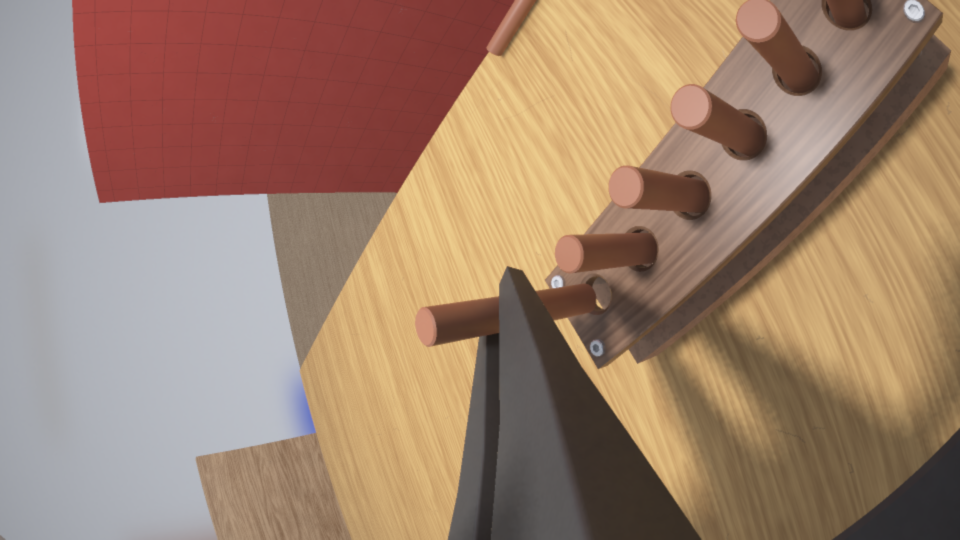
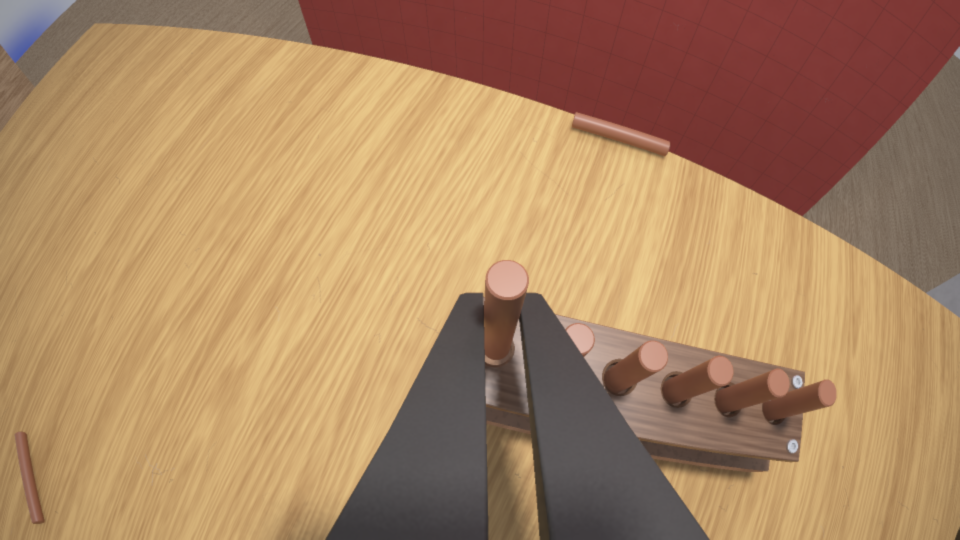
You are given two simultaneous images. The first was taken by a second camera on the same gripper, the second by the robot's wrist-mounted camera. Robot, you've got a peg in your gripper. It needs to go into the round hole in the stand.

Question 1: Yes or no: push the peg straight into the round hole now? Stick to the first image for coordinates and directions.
Yes. It's lined up and straight, so guide it straight in.
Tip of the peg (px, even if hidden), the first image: (585, 298)
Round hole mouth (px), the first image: (594, 294)
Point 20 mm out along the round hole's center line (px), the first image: (552, 302)
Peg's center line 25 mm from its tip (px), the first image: (527, 309)
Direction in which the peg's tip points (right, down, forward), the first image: [0.80, -0.09, 0.60]
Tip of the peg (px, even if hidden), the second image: (496, 346)
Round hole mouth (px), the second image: (495, 348)
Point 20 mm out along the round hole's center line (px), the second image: (498, 331)
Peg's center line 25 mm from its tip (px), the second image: (499, 324)
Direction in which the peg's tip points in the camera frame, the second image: [0.00, 0.40, 0.92]
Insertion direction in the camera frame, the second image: [0.00, 0.40, 0.92]
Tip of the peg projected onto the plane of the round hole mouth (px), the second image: (495, 350)
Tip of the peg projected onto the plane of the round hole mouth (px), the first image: (596, 296)
